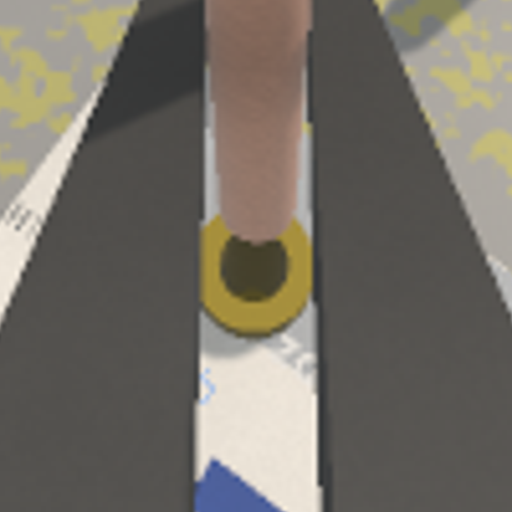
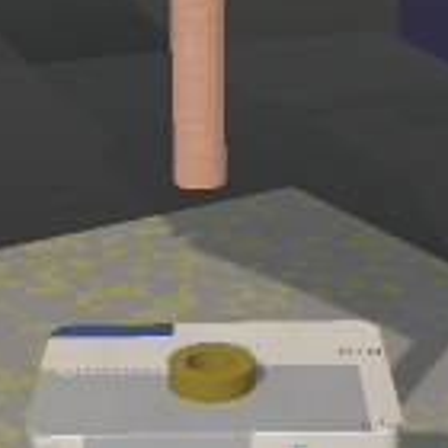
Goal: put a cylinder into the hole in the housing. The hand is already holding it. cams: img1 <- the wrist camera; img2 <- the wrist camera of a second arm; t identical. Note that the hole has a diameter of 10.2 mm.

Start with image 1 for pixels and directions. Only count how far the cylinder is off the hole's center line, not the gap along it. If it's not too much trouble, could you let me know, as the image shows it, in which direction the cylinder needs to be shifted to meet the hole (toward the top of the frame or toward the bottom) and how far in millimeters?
Toward the top of the frame, 2.3 mm

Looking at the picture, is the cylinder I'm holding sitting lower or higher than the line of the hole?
lower

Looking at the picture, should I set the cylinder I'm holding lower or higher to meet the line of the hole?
higher
